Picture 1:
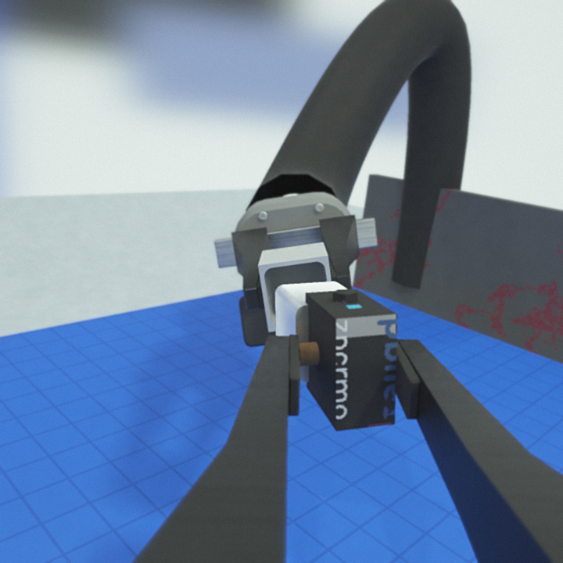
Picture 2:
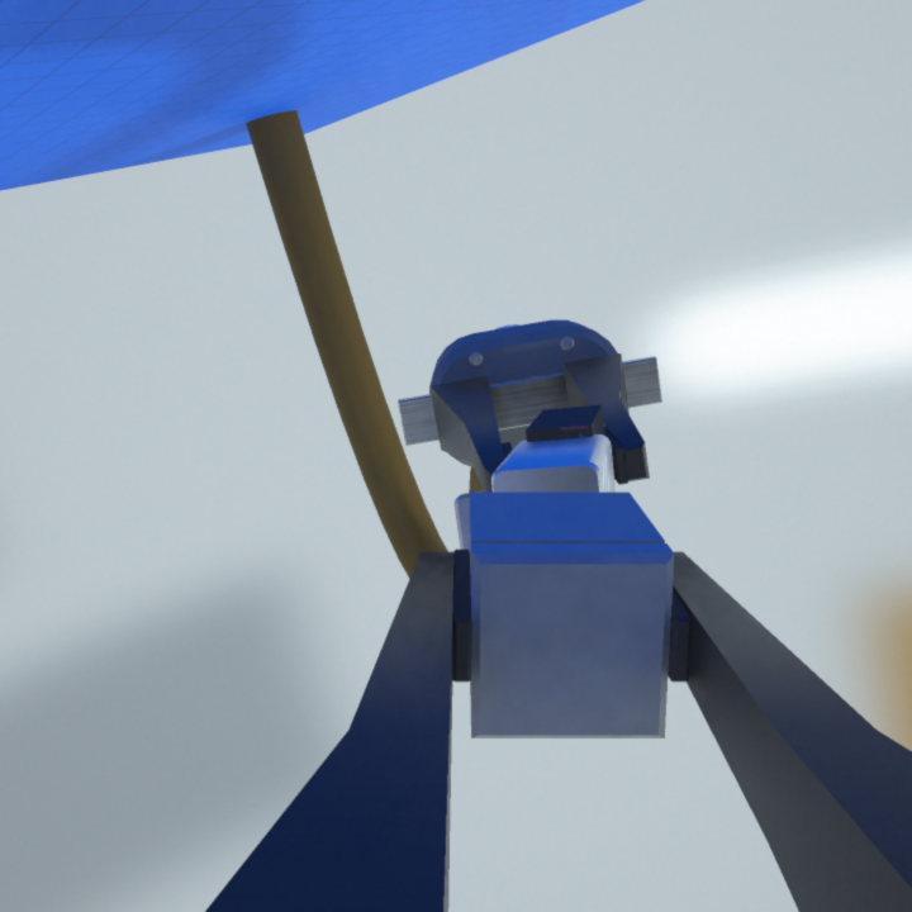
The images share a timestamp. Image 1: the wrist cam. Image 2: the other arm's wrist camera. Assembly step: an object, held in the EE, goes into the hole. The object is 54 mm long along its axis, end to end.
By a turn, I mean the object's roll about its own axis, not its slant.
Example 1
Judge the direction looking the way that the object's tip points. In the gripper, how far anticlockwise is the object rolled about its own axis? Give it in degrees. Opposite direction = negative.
3
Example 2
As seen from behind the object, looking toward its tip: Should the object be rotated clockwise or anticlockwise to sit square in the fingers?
clockwise
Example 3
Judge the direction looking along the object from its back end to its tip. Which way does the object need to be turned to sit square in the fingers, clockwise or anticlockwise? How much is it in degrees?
3° clockwise
